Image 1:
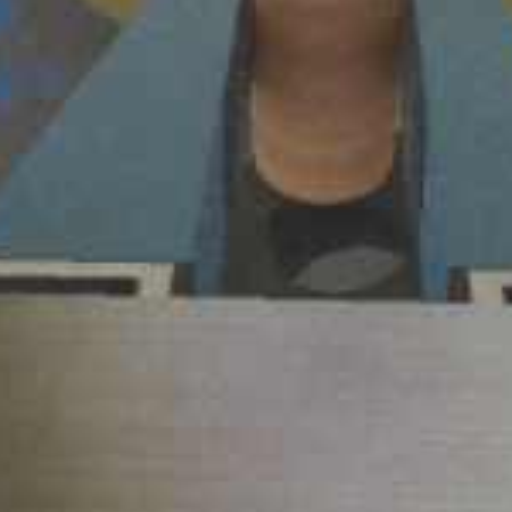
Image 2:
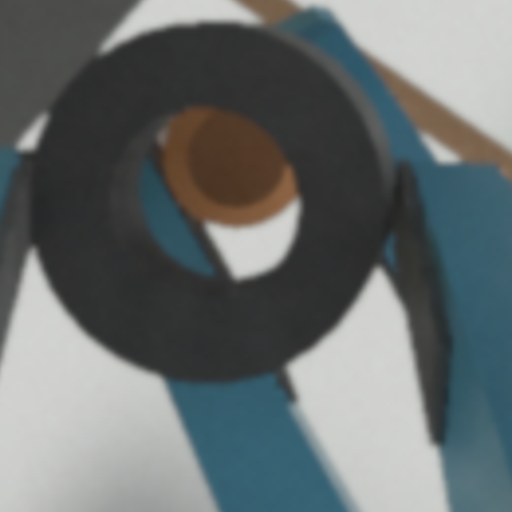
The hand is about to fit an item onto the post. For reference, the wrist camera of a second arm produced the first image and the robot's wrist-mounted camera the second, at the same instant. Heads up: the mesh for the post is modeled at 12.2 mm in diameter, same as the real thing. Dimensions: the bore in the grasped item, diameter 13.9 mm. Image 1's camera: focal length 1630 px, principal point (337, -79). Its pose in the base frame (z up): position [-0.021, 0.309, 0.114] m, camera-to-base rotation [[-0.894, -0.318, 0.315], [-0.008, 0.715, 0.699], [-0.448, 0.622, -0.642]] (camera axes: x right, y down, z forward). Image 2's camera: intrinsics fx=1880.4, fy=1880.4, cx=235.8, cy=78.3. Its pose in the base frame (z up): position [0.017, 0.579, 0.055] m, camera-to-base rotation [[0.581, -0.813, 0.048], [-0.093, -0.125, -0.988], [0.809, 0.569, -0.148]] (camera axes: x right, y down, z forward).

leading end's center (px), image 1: (341, 230)
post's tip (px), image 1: (323, 171)
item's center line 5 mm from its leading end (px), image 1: (348, 266)
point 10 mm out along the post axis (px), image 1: (321, 252)
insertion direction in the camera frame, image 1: [0.02, -0.83, -0.55]
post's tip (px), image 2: (237, 158)
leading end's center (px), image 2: (226, 189)
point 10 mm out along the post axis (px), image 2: (238, 168)
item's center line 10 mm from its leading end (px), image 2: (204, 202)
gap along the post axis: 6 mm
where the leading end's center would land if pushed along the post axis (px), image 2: (226, 182)
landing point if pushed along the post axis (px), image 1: (343, 182)
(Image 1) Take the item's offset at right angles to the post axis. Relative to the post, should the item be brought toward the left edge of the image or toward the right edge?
It should be brought toward the left edge.
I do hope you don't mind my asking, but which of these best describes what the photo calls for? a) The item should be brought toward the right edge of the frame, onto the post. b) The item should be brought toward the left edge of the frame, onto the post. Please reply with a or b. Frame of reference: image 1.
b
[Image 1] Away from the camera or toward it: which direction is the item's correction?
Away from the camera.
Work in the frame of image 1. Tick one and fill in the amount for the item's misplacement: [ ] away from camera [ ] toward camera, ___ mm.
Toward camera, 1 mm
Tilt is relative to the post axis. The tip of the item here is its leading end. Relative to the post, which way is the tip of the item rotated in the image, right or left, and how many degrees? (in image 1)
Left, 8 degrees
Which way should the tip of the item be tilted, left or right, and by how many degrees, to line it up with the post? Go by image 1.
Right, 8 degrees
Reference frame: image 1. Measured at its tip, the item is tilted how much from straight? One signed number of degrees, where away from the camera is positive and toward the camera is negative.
-5°
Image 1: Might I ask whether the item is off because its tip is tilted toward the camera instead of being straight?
Yes
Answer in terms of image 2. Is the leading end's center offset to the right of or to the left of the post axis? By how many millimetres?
1 mm left
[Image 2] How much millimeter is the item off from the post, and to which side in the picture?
1 mm to the left
